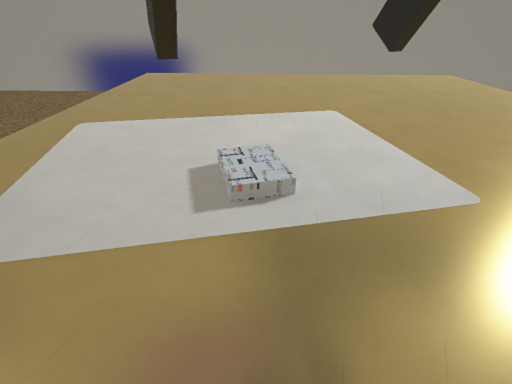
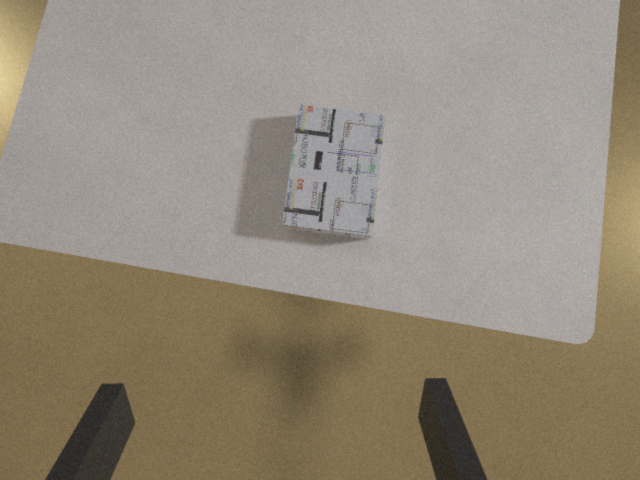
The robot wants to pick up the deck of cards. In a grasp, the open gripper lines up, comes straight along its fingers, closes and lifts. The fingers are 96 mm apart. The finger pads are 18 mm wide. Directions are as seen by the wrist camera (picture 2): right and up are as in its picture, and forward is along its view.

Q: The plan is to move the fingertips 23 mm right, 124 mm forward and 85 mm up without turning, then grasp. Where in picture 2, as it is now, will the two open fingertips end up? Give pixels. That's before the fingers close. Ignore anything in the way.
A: (258, 190) and (406, 190)

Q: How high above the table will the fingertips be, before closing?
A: 14 mm

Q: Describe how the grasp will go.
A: It's held firmly, and lifts cleanly.

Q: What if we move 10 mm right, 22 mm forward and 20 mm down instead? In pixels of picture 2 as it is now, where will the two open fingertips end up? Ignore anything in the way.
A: (184, 428) and (431, 423)

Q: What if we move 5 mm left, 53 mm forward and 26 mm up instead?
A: (174, 297) and (379, 295)

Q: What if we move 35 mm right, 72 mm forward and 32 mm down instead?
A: (268, 404) and (452, 401)
